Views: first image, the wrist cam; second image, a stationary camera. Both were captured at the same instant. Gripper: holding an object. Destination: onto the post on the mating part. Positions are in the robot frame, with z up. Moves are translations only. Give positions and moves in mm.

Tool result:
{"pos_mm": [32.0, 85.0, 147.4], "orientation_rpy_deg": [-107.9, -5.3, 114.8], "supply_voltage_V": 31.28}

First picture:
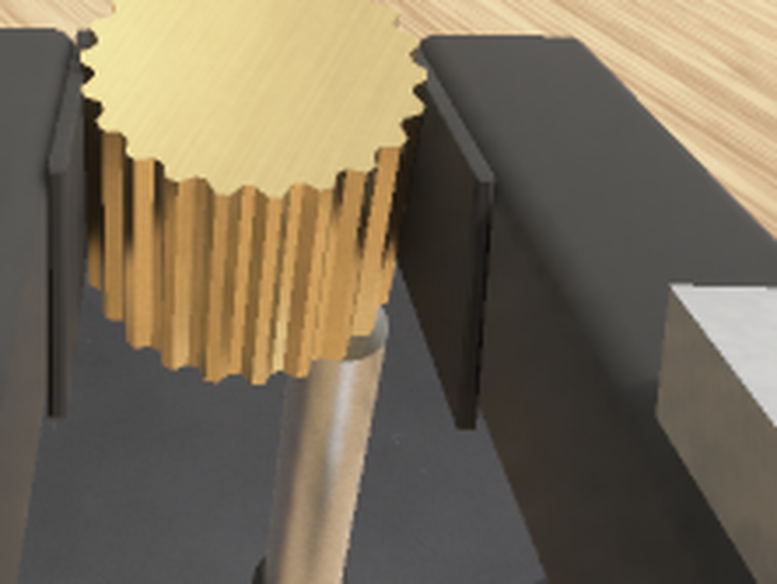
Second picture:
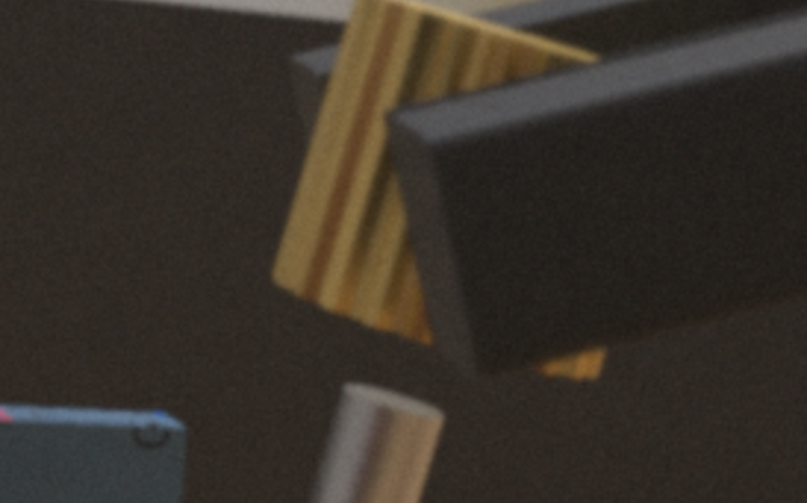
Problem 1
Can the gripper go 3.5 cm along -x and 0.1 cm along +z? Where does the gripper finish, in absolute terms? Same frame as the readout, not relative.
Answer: [-3.0, 85.0, 148.4]
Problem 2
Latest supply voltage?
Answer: 31.28 V
